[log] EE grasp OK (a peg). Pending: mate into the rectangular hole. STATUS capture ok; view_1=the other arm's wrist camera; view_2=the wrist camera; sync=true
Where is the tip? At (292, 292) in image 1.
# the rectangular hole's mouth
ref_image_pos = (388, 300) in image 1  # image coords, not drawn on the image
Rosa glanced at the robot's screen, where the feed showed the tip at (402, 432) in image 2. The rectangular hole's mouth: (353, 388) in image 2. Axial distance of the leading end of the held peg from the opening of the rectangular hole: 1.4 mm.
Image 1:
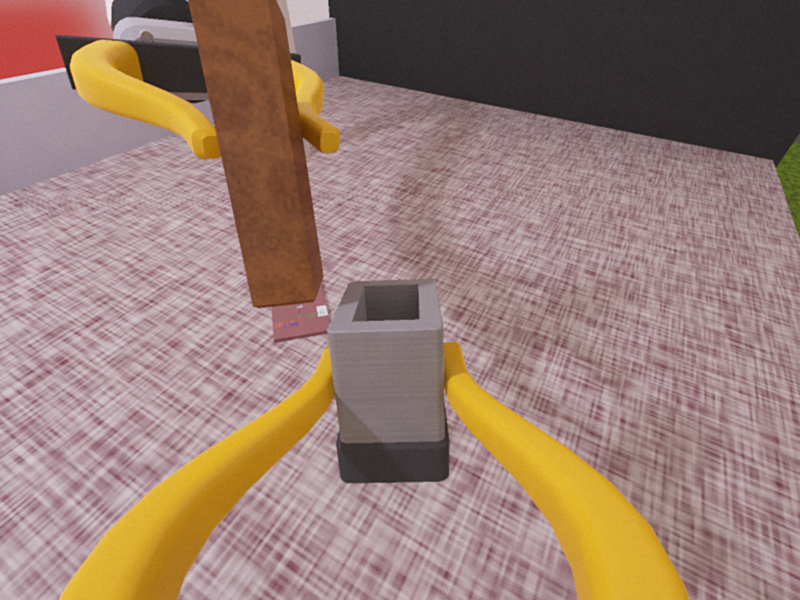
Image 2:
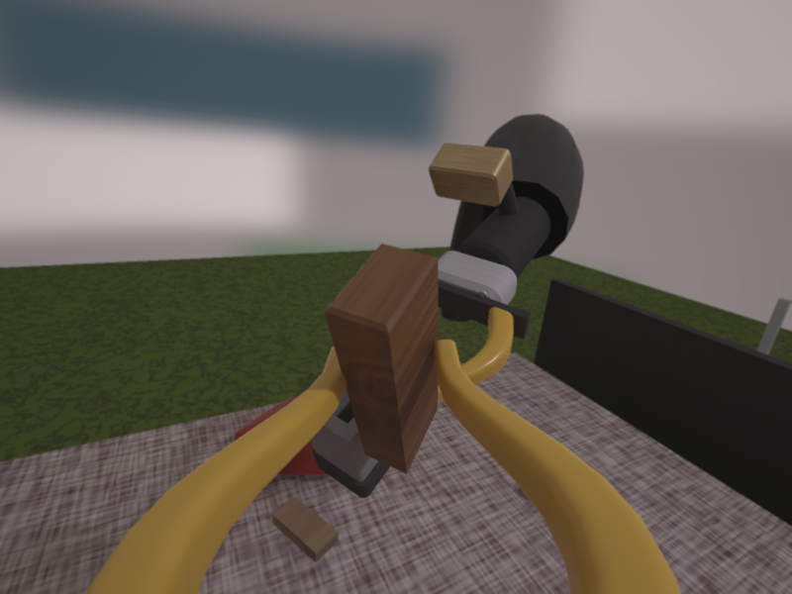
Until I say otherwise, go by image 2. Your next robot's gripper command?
Swing the peg's rear end 4 degrees away from the camera, pivoting on its tip. Turn it 8 degrees clockwise, as seen from its rear end. Shift the peg 17.6 mm left and 27.9 mm away from the camera. Then push it straight in.
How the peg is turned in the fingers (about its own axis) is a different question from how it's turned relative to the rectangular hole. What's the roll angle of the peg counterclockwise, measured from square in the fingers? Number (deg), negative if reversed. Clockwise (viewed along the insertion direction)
-27
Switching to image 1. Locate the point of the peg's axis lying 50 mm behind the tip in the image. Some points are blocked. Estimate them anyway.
(264, 130)
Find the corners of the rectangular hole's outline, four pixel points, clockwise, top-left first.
(363, 286), (418, 284), (420, 319), (351, 321)
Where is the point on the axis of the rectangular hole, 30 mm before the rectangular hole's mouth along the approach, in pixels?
(382, 203)
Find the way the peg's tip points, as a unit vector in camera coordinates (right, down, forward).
[0.09, 0.95, 0.30]
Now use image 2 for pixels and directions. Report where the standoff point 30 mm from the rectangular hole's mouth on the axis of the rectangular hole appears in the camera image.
(343, 344)
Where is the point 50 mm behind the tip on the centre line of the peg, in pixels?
(393, 358)
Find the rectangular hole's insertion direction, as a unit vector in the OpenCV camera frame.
[0.07, 0.76, 0.64]
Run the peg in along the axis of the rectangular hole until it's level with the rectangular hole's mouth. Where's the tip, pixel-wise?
(403, 433)
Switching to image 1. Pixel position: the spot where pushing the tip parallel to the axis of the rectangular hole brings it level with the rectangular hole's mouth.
(293, 296)
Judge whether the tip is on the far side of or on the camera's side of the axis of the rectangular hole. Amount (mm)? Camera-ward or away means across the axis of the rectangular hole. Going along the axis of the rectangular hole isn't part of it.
far side, 13.3 mm
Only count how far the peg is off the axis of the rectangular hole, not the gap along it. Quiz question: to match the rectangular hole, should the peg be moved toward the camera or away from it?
Toward it
